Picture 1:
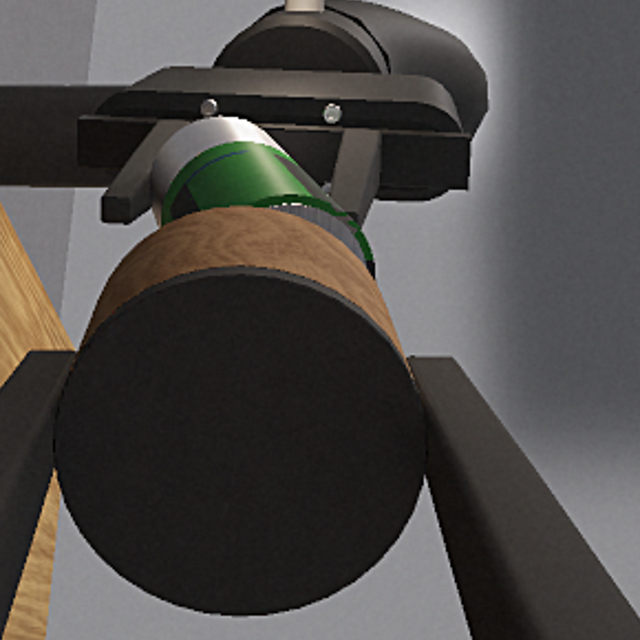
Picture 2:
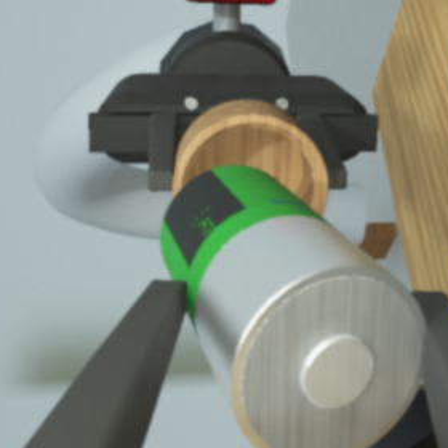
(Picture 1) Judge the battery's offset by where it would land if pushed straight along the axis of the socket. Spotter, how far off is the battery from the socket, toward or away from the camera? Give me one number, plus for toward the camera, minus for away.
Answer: -1.8 mm

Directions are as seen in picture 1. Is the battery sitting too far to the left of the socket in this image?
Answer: No

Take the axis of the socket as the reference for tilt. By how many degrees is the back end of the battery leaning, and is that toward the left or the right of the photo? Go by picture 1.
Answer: 12°, toward the left.

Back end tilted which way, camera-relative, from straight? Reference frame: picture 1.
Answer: Toward the camera.
